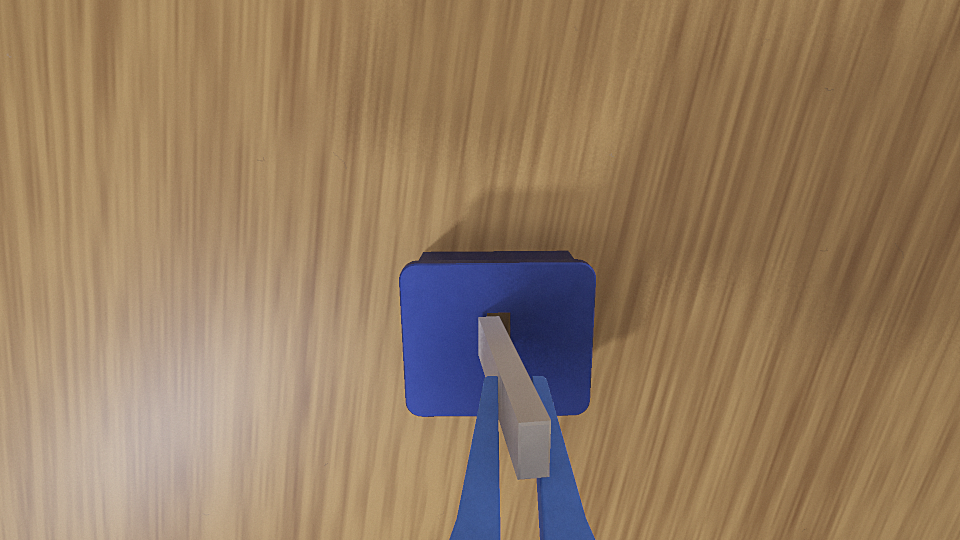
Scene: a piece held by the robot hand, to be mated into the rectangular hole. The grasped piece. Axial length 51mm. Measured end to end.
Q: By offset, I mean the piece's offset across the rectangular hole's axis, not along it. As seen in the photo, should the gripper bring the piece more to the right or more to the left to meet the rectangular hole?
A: It should bring it more to the right.
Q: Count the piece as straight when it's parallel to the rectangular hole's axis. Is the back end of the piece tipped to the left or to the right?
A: right
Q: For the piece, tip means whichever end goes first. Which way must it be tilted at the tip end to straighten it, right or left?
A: right
